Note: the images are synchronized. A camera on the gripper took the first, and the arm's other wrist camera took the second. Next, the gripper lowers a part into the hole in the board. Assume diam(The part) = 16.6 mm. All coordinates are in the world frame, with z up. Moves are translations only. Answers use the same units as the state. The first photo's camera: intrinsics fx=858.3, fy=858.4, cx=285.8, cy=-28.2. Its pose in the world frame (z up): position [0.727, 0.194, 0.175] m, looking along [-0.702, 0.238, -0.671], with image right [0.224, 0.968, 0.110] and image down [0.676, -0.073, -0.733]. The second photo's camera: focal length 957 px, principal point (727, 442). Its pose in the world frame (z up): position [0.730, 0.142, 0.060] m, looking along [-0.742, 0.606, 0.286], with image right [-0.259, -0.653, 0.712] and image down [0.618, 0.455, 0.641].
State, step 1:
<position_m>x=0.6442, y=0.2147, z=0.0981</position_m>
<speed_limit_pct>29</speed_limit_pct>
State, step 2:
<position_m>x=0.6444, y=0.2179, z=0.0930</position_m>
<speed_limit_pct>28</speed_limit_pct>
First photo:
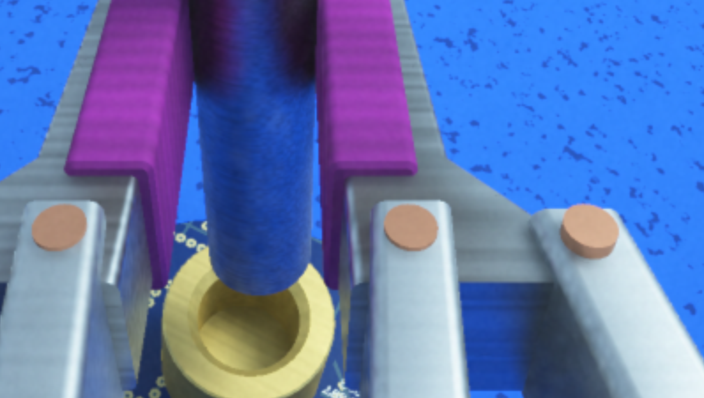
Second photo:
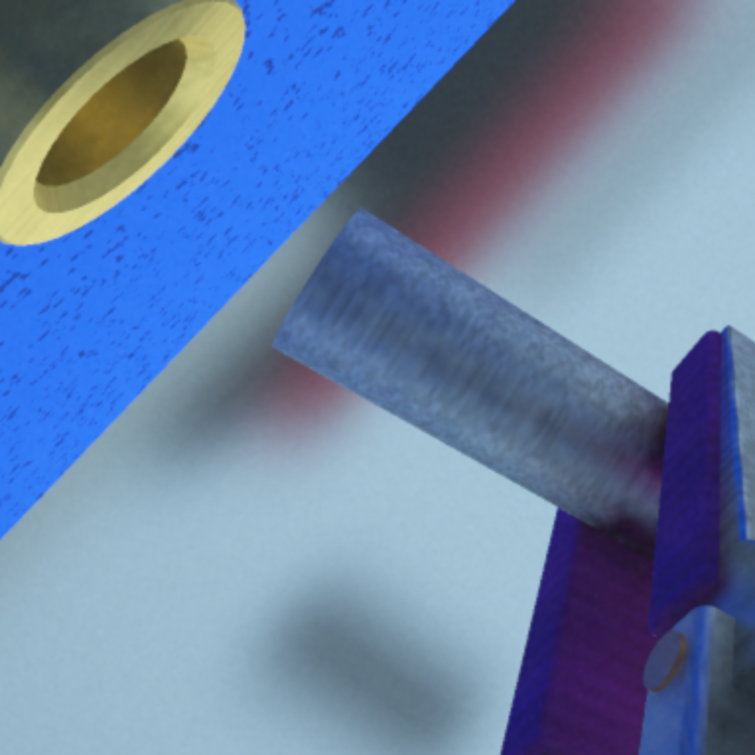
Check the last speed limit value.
28%
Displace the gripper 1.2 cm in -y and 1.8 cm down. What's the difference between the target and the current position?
x=0.0000, y=-0.0120, z=-0.0180
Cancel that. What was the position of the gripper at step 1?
x=0.6442, y=0.2147, z=0.0981
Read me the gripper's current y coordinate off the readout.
0.2179 m
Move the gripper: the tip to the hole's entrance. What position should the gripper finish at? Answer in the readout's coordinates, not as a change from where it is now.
x=0.6449, y=0.2178, z=0.0722
